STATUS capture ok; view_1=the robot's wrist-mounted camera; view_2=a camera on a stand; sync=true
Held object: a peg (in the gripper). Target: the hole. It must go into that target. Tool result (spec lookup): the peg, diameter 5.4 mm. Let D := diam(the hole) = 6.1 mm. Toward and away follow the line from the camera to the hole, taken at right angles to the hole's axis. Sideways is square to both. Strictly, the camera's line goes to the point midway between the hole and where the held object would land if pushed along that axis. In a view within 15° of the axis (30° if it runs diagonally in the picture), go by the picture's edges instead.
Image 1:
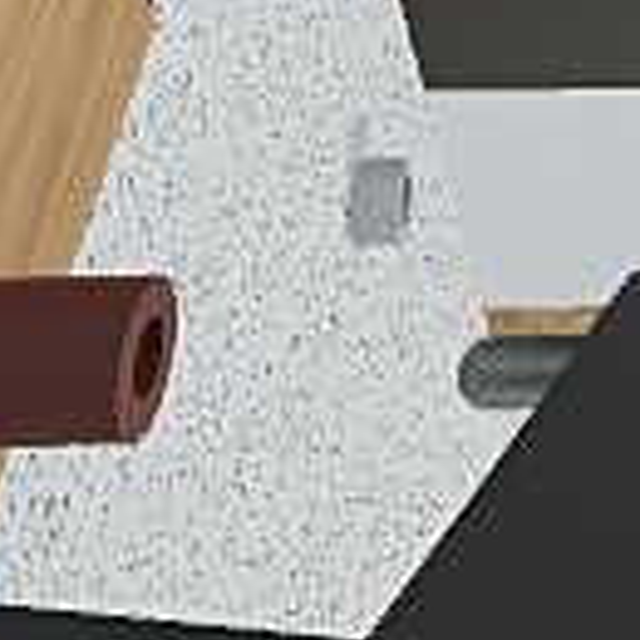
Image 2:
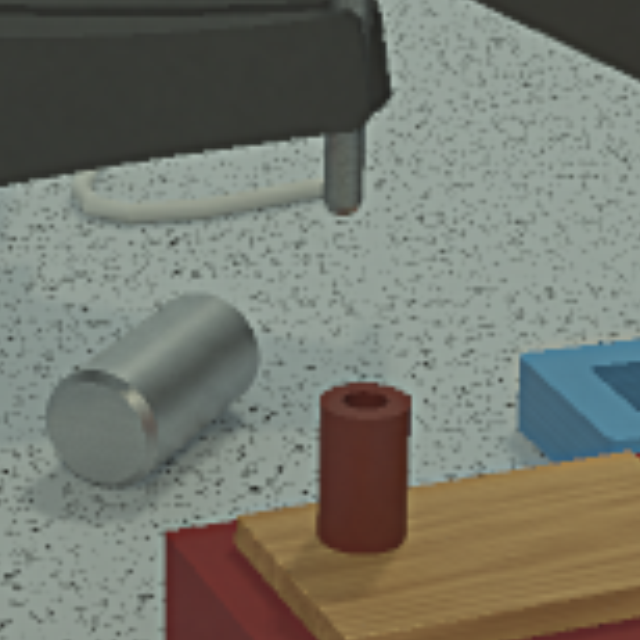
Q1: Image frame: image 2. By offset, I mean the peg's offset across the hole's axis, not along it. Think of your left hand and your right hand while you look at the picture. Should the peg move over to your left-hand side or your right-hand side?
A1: It should move over to the right-hand side.
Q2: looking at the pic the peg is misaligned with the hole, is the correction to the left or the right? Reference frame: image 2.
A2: to the right
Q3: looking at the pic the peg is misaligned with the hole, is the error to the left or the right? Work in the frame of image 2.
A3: to the left
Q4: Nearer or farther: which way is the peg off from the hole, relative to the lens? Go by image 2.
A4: Farther
